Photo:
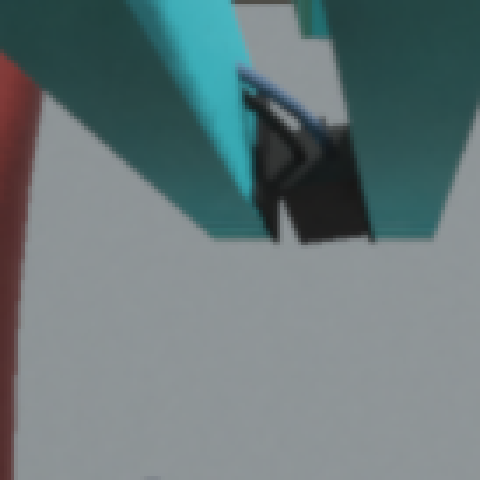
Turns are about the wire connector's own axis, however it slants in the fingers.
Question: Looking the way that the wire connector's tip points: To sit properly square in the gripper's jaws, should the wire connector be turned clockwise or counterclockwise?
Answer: clockwise
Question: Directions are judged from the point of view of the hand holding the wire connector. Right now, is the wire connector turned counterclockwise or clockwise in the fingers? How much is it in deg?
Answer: counterclockwise, 8°
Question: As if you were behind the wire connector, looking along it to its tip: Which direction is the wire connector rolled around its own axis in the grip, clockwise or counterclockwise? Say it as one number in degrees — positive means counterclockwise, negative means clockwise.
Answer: +8
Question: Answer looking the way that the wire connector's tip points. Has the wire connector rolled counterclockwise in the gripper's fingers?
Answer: yes
